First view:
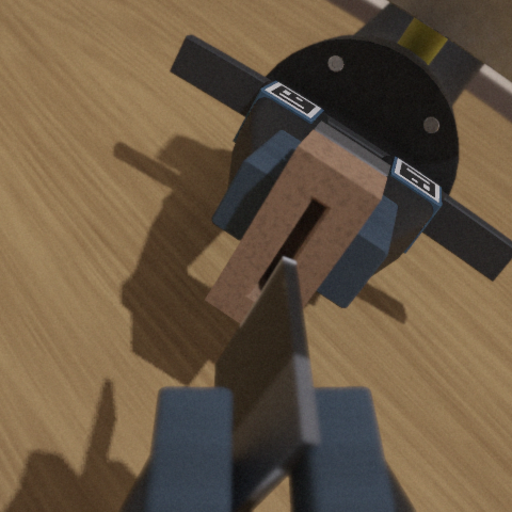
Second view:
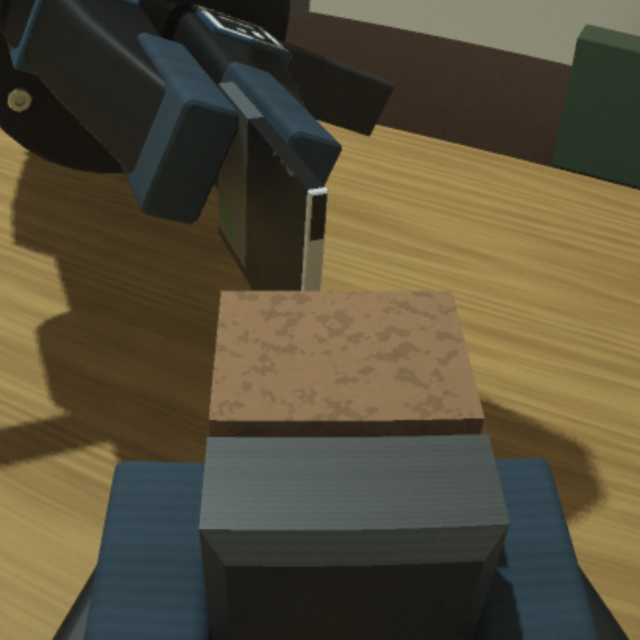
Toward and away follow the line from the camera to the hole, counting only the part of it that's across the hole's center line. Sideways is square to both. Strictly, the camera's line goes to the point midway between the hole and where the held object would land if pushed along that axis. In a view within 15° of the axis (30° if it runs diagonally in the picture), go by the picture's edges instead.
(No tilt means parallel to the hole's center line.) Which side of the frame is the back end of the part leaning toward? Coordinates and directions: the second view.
Left

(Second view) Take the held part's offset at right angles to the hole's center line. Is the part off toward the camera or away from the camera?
toward the camera

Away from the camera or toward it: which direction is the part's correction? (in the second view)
Away from the camera.

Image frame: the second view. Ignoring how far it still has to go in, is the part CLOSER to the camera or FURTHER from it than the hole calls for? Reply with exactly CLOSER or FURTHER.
CLOSER

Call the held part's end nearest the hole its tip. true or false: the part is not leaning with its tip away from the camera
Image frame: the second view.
false
